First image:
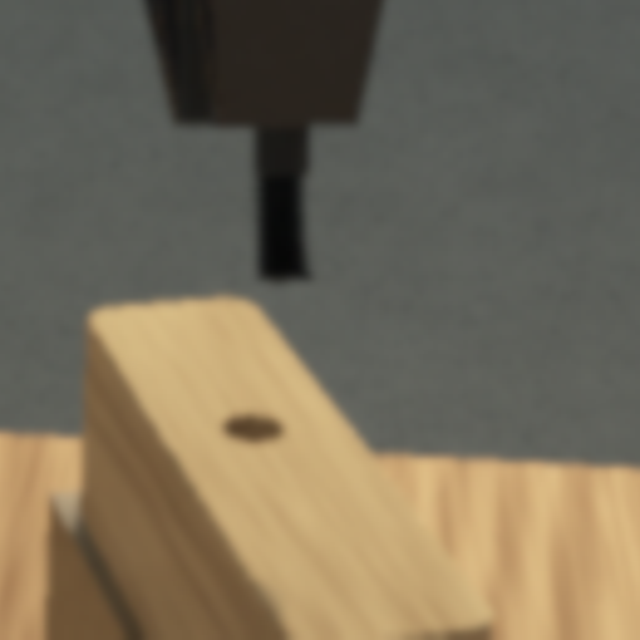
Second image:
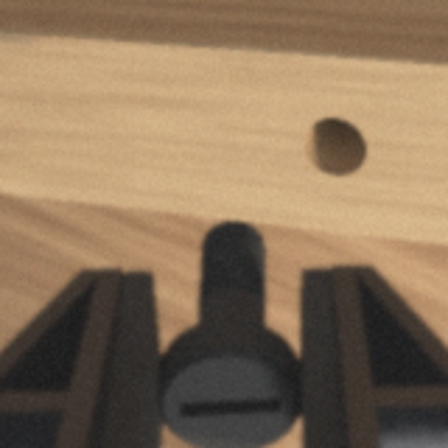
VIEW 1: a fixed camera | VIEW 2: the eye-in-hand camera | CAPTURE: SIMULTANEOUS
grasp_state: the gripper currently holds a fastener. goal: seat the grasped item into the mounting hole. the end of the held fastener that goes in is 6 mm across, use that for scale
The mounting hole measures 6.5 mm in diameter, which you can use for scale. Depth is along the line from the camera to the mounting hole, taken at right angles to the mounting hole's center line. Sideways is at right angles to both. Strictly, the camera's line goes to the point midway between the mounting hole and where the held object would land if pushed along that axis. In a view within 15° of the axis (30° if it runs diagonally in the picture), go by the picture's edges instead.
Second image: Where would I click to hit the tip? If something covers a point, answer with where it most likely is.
(233, 245)
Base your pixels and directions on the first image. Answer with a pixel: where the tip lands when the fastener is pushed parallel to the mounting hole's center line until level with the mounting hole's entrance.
(277, 448)
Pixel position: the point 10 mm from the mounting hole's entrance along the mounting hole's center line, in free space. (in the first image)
(257, 334)
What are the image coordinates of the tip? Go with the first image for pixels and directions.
(285, 279)
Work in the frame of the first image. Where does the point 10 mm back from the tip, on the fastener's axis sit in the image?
(282, 176)
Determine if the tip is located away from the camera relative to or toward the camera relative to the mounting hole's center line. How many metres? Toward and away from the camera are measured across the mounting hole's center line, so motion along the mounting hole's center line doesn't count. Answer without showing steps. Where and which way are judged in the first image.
Toward, 0.0043 m
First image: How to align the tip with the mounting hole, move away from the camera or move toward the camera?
Away
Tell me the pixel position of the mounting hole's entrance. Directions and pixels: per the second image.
(335, 147)
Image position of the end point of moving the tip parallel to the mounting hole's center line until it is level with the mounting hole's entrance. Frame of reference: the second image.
(289, 152)
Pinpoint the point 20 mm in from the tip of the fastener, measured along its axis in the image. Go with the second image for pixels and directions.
(229, 392)
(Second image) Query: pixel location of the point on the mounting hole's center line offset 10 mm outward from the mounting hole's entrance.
(307, 198)
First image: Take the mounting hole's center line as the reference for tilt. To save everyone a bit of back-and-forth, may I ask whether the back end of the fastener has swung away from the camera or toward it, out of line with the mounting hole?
Away
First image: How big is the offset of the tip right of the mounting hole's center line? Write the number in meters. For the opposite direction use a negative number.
0.0025
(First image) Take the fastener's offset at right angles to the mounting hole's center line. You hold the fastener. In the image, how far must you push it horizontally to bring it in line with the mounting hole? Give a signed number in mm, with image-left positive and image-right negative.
+2.5 mm
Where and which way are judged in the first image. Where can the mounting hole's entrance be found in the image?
(252, 428)
